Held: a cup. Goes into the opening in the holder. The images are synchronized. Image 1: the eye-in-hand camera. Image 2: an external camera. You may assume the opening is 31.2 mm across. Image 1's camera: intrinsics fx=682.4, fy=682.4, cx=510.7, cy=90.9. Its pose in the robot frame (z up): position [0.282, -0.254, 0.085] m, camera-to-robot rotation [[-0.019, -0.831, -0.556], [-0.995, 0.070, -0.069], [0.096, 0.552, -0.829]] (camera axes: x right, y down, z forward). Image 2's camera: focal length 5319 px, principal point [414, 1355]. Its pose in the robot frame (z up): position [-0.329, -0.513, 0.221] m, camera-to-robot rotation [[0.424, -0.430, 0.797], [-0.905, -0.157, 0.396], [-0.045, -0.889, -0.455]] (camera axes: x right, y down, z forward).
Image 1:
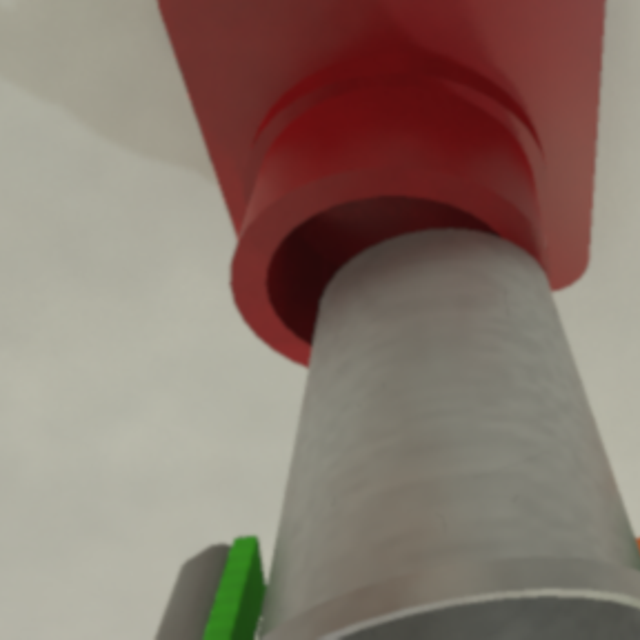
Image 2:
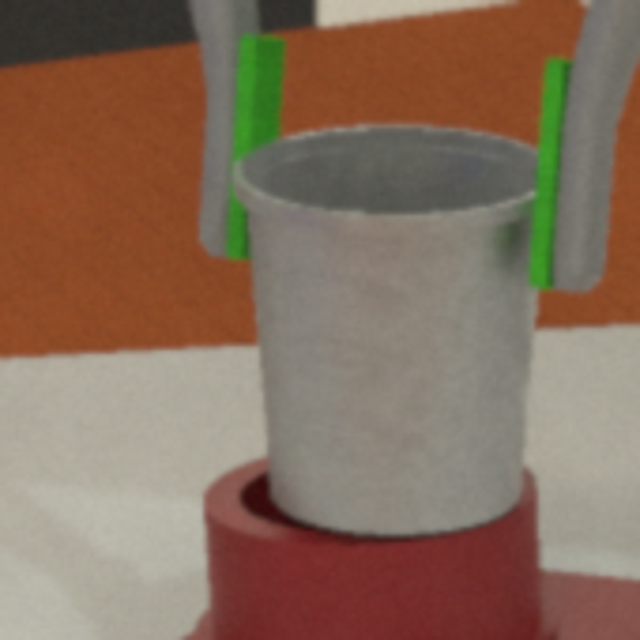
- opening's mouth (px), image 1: [394, 288]
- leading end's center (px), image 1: [437, 312]
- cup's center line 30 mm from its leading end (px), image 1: [457, 580]
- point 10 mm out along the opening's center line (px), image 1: [390, 358]
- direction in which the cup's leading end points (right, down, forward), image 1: [-0.15, -0.55, 0.82]
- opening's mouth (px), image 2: [370, 490]
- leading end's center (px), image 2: [395, 491]
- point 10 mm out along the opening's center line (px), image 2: [366, 408]
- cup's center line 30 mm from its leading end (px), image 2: [396, 241]
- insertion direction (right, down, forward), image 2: [0.04, 0.89, 0.46]
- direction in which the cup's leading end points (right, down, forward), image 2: [0.00, 0.88, 0.48]
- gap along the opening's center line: 0.15 cm
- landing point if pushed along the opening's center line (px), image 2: [396, 504]
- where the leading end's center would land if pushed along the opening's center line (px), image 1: [437, 303]
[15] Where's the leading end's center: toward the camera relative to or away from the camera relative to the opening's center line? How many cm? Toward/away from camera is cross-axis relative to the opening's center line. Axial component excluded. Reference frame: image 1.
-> away, 0.30 cm
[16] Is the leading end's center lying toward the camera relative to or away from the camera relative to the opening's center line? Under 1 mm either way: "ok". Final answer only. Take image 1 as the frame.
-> away
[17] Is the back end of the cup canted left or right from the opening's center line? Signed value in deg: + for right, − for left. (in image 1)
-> +3
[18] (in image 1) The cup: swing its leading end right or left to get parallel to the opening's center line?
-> right
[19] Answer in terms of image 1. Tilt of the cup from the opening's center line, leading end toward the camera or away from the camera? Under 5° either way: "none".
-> none
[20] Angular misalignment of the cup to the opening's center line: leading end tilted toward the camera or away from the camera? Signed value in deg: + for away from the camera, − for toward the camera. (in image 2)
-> +1
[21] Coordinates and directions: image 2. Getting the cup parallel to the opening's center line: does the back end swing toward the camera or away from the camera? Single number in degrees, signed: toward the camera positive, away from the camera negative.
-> -1
